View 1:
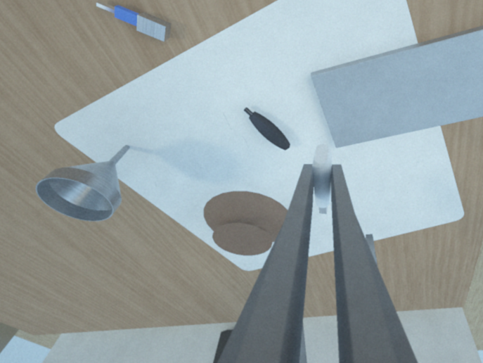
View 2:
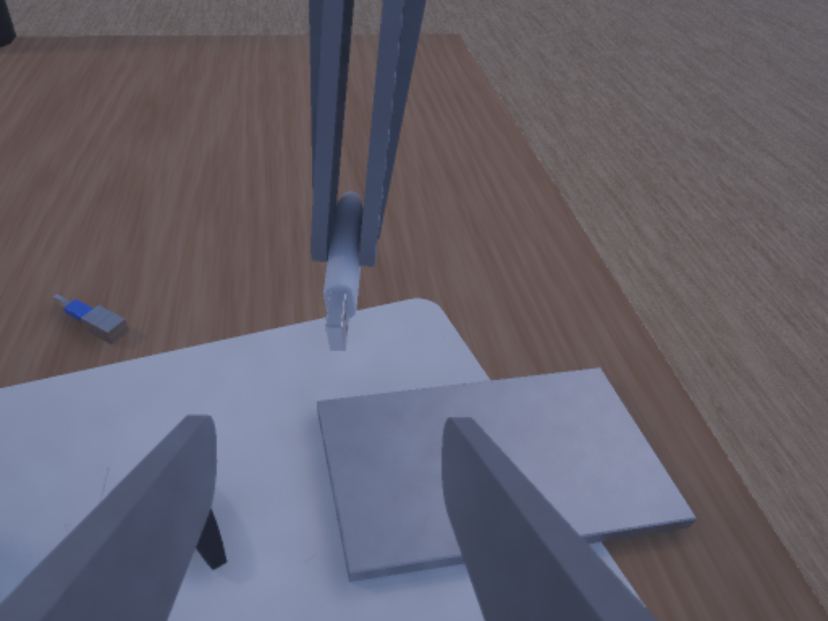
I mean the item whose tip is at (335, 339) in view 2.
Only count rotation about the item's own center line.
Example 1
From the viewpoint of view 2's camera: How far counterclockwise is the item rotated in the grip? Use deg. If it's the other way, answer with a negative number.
5.9
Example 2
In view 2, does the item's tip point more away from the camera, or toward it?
toward
